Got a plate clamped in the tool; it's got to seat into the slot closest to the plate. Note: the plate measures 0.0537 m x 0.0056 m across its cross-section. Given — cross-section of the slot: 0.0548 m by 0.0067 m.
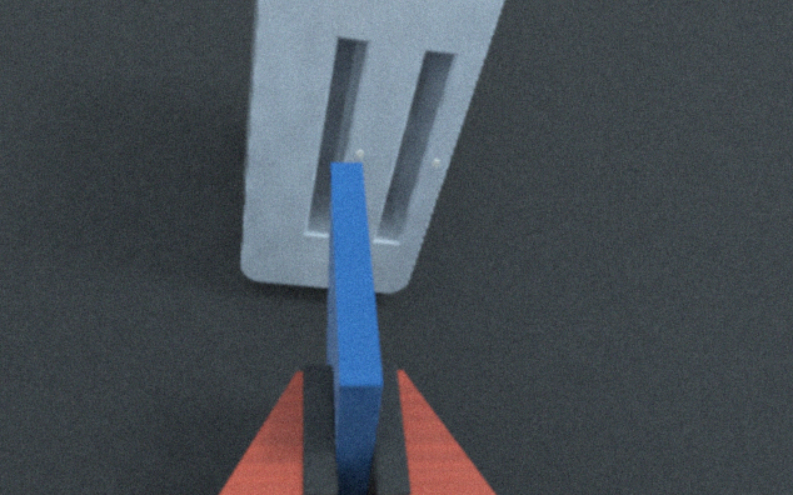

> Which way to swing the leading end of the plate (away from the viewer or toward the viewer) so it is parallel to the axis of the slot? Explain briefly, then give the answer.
Leading end at (341, 269)
30 mm back along its center line: (347, 388)
If it were straight, that would be at (348, 385)
The difference has a component of 3.6 px away from the viewer
At about 3.34 px/mm, that's 3.6 / 3.34 = 1.1 mm
Its tail end leans asin(1.1 / 30) = 2° that way, so its leading end points toward the viewer
=> Away
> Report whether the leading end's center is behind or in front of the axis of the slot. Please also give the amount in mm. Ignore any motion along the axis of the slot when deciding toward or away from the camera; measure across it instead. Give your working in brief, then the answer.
Leading end at (341, 269), slot at (333, 150)
Gap along the axis ≈ 42.4 mm
Pushed straight in, it lands at (335, 154)
Its miss has a component of 4.2 px away from the viewer
Scale that way ≈ 3.47 px/mm
Offset = 4.2 / 3.47 = 1.2 mm
=> Behind, 1.2 mm
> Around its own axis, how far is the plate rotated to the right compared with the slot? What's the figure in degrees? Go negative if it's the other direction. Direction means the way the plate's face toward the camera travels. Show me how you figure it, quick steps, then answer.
Across its leading end, its midline runs from (328, 269) to (355, 269)
Matched to the slot, that would run from (328, 268) to (355, 271)
So it's rolled about 8° to the left
=> -8
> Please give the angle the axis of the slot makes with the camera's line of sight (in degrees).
33°
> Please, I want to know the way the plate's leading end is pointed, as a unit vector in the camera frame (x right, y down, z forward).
[-0.03, -0.78, 0.63]
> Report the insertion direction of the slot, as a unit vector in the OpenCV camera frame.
[-0.03, -0.75, 0.66]
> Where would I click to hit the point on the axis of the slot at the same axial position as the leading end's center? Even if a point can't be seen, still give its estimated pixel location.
(339, 265)
